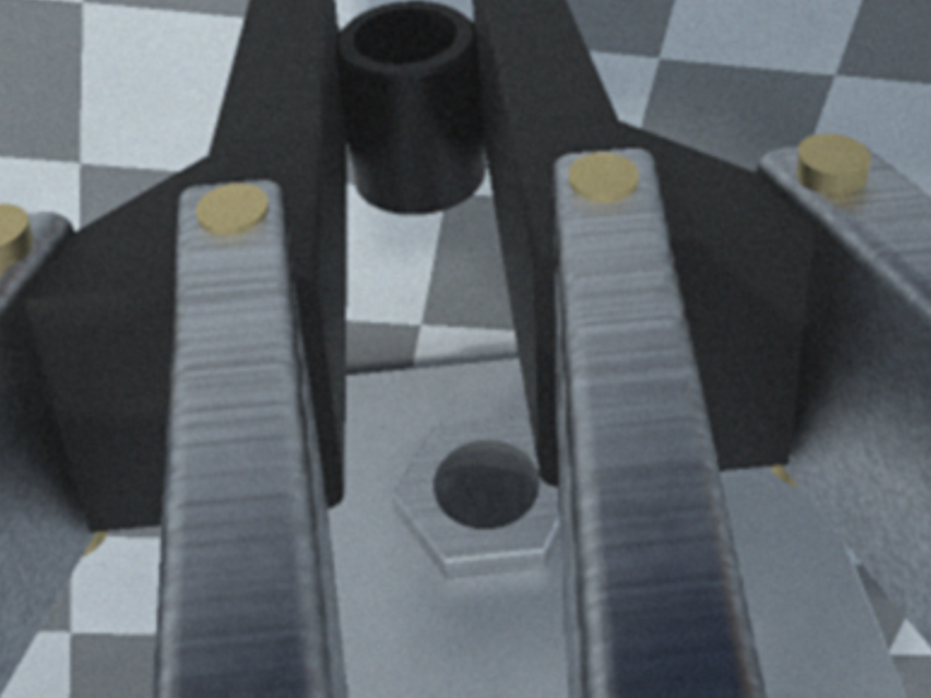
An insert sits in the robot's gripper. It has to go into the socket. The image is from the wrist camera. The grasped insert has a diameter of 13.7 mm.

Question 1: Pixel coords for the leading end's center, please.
(419,171)
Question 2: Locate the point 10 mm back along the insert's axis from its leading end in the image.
(411,91)
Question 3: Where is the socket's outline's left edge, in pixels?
(433,487)
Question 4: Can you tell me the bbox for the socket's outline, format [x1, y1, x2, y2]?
[433, 439, 539, 529]
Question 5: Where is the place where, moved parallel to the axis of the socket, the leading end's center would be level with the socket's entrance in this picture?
(455,569)
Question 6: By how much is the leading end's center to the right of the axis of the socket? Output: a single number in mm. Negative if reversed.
-5
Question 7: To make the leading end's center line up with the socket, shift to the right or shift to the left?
right
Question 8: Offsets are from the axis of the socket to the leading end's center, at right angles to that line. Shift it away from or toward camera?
Away
